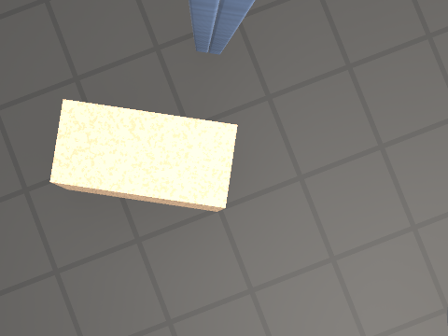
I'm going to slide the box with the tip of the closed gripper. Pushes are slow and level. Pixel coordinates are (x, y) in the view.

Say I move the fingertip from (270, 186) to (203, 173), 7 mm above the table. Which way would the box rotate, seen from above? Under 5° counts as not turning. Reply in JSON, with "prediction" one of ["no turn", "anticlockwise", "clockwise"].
{"prediction": "no turn"}
